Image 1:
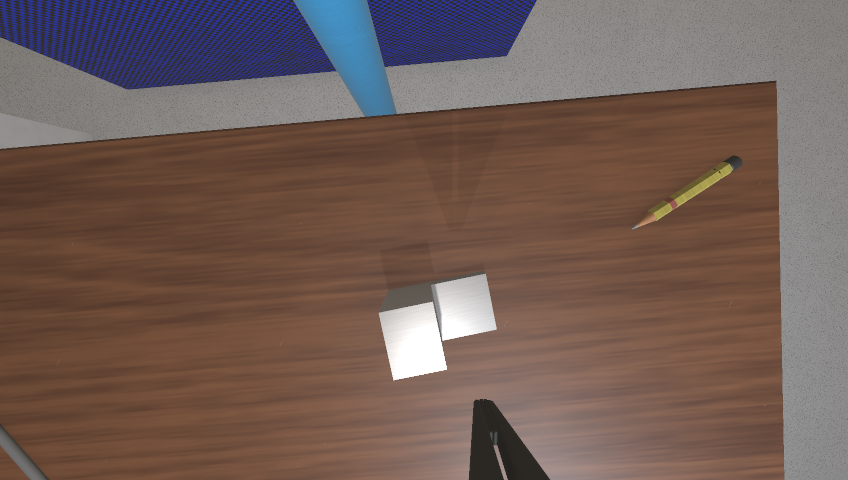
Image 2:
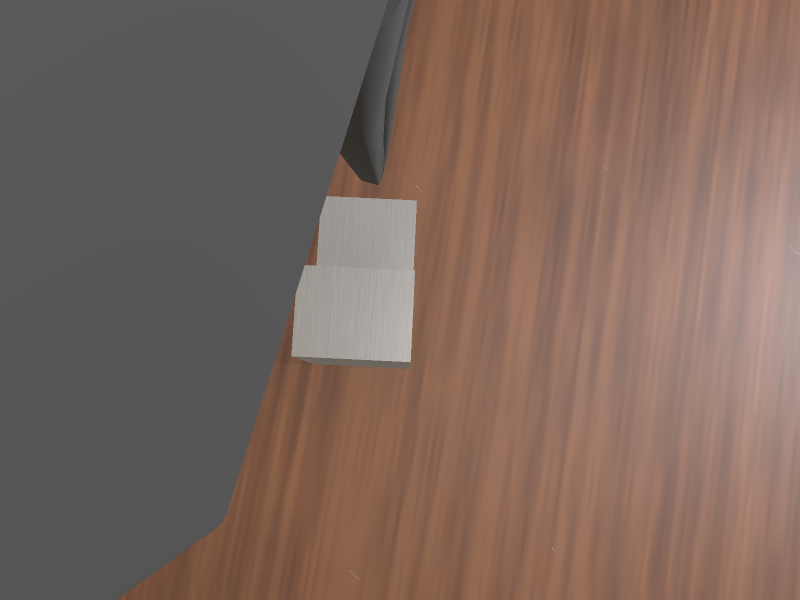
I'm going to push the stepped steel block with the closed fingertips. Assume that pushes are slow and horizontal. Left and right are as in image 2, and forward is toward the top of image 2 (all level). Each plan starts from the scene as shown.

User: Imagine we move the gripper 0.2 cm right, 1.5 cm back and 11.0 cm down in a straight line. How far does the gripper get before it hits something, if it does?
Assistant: About 7.6 cm

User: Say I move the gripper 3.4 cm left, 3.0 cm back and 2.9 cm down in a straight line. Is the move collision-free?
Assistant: Yes.

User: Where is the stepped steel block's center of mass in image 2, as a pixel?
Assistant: (360, 305)

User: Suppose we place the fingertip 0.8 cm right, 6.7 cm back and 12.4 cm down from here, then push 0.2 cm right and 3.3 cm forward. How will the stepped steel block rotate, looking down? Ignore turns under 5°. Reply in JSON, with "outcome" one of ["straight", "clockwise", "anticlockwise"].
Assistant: {"outcome": "anticlockwise"}

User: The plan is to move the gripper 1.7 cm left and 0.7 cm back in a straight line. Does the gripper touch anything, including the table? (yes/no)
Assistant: no

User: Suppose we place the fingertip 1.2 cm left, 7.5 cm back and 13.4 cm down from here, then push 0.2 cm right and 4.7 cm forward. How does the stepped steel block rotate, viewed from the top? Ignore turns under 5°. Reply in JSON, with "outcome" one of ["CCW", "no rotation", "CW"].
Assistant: {"outcome": "no rotation"}

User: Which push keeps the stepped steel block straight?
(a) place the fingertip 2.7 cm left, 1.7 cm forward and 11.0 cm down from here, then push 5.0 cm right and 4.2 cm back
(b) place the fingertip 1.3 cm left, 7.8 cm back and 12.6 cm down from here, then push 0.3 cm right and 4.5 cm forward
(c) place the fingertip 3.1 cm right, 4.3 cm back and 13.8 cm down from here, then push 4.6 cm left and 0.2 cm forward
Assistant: (b)

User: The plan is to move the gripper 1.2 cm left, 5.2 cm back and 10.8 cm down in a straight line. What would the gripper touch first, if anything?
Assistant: The stepped steel block

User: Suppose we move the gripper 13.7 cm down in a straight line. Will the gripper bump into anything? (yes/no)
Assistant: yes
